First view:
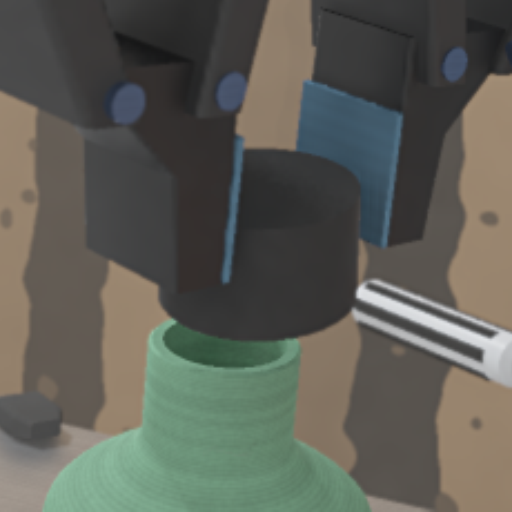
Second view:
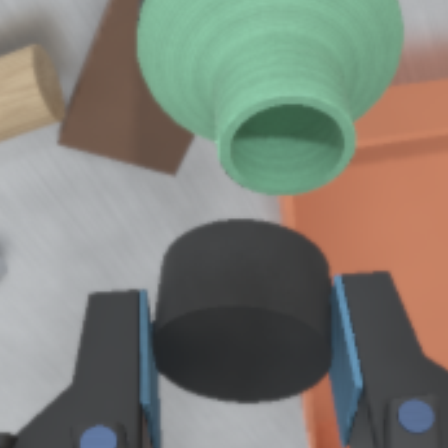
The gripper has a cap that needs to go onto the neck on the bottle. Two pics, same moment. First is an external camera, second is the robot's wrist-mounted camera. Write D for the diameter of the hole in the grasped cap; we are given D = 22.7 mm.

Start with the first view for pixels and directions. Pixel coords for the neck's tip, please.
(225, 341)
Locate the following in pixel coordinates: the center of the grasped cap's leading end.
(258, 294)
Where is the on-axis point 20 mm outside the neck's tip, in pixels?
(237, 207)
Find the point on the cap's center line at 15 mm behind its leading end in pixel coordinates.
(259, 189)
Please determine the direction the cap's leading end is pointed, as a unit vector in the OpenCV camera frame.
[-0.03, 0.96, 0.29]
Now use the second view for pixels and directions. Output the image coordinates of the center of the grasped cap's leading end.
(245, 274)
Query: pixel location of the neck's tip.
(287, 148)
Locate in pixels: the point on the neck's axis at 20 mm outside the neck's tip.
(301, 247)
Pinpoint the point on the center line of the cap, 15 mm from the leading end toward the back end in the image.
(240, 356)
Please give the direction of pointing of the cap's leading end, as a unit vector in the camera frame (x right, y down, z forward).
[0.06, -0.80, 0.59]
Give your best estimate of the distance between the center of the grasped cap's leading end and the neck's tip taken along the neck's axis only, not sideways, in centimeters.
1.35 cm
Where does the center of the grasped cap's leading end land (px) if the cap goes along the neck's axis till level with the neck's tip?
(240, 210)
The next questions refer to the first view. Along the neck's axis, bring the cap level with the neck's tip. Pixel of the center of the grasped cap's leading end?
(249, 388)
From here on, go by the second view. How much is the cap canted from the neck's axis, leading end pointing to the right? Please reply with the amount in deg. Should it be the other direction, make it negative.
+6.3
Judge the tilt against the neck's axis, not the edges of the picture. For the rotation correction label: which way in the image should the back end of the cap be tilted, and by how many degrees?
Right, 6.3°
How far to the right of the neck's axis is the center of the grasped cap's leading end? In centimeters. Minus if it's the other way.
-0.86
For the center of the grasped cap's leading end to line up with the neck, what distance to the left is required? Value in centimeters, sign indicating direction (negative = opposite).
-0.86
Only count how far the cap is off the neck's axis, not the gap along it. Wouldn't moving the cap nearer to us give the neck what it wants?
Yes
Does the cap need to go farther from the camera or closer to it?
Closer to the camera, by 12.8 mm.
